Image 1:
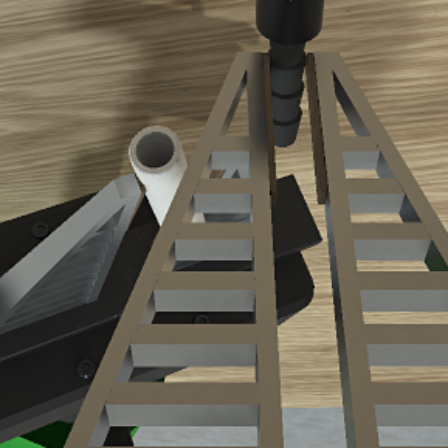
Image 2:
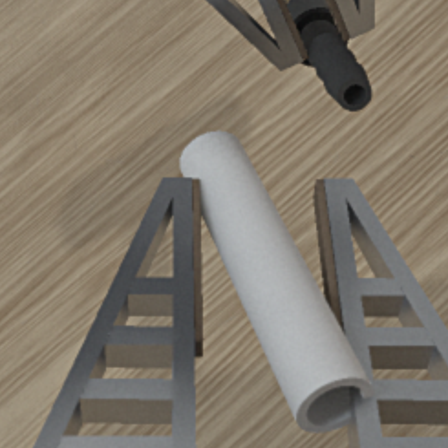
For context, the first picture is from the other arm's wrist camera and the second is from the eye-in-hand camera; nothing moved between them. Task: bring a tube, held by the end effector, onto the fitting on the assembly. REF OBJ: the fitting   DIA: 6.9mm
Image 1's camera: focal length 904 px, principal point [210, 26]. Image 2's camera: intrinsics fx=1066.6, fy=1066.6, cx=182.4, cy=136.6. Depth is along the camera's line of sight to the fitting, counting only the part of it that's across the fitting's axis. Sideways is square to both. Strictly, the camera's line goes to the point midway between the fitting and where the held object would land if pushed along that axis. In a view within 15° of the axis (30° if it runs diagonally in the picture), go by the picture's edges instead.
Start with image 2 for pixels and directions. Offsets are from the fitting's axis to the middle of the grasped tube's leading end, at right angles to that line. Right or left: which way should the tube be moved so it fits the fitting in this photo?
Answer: right
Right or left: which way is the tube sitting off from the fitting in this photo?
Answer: left
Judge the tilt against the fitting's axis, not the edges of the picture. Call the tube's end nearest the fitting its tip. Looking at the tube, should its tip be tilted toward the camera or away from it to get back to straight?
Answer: away
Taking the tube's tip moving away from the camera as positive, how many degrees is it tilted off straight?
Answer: -19.2°
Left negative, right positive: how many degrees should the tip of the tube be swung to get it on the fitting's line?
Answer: 5.2°
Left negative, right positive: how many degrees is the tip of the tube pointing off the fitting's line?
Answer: -5.2°
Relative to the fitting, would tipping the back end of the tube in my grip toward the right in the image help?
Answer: No
